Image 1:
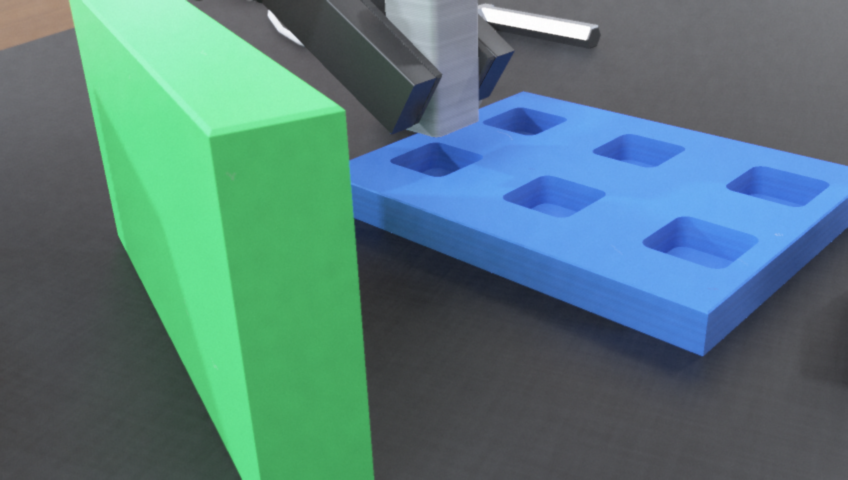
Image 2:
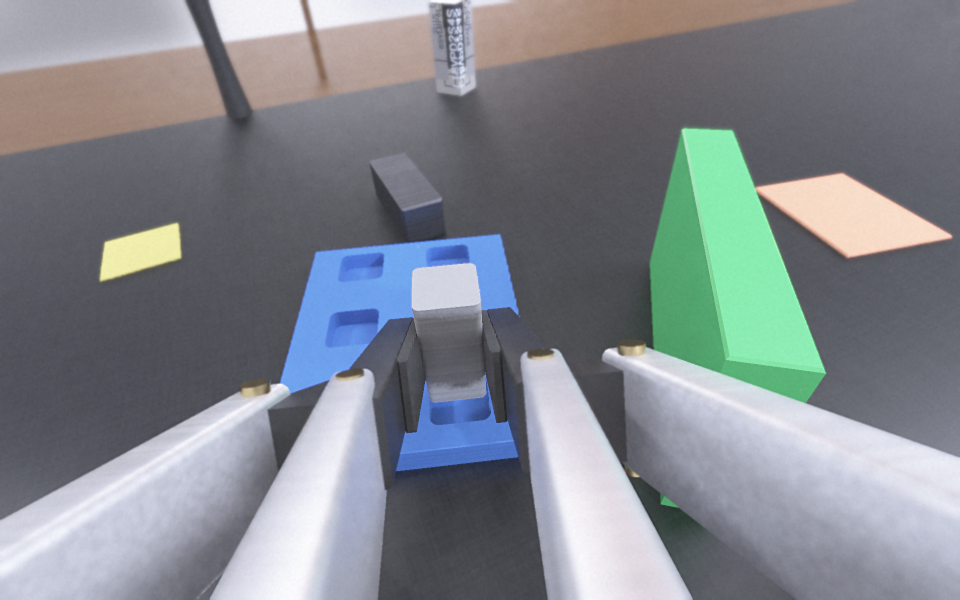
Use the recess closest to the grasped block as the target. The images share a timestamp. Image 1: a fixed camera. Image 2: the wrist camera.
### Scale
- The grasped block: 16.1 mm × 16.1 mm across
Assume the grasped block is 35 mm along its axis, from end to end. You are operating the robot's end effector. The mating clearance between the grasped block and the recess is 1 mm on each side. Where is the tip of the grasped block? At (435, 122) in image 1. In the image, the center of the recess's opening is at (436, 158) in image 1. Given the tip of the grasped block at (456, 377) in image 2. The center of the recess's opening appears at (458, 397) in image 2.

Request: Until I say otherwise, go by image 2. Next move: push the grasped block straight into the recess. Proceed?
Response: Yes. It's lined up and straight, so guide it straight in.
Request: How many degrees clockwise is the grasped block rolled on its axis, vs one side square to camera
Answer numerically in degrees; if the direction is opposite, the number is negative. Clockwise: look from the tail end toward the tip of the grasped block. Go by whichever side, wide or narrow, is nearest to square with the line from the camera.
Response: +2
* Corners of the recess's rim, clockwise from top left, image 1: (385, 161), (434, 140), (487, 156), (439, 178)
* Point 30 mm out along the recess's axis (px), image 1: (433, 39)
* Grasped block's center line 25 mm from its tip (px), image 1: (432, 19)
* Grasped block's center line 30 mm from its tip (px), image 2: (446, 300)
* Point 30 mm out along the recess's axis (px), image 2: (450, 327)
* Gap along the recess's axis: 10 mm
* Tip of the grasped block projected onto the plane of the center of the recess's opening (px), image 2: (459, 397)
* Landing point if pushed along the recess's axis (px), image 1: (436, 158)
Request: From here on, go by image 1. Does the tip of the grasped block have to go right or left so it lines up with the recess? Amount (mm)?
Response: 0 mm
